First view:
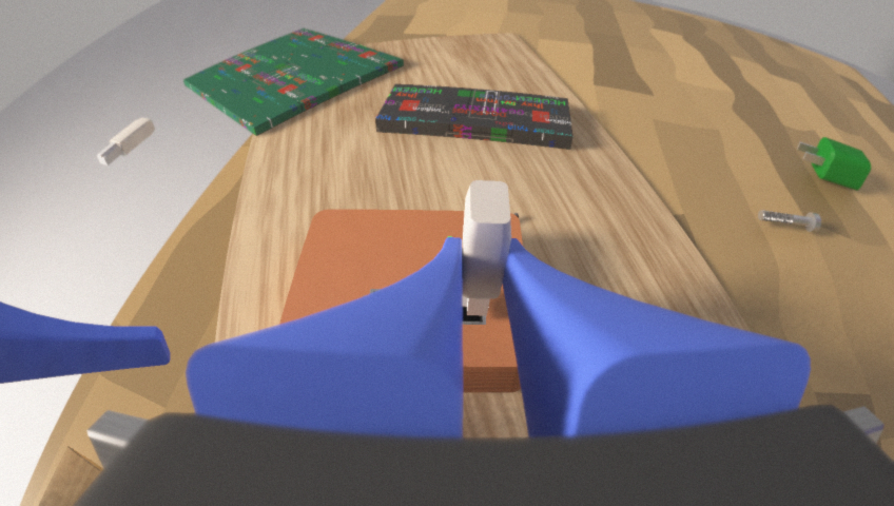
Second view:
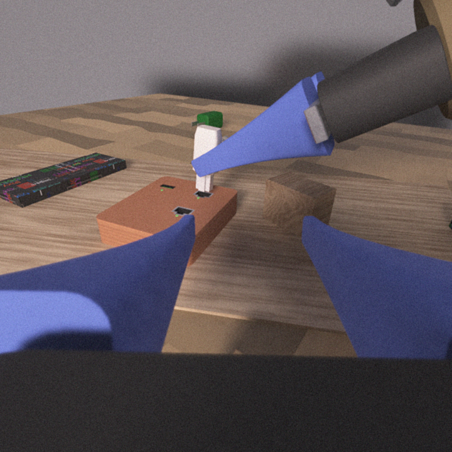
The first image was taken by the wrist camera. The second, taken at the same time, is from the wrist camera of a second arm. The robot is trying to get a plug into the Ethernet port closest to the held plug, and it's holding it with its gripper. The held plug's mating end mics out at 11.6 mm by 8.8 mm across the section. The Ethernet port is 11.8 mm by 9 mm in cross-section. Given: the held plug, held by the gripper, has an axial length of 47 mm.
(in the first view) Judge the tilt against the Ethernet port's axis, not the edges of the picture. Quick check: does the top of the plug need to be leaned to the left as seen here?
Yes.

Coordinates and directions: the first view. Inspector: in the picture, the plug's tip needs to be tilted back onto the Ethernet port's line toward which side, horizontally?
Right

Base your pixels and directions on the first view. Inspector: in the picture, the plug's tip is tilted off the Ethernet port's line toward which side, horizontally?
Left

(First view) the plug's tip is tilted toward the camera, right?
no

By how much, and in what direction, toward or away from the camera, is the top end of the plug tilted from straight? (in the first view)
5° toward the camera

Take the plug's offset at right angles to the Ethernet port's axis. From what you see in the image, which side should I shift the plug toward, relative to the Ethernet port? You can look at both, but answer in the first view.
The left

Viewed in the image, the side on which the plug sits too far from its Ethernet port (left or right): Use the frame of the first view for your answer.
Right

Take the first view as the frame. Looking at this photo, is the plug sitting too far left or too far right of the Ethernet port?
It's sitting too far right.
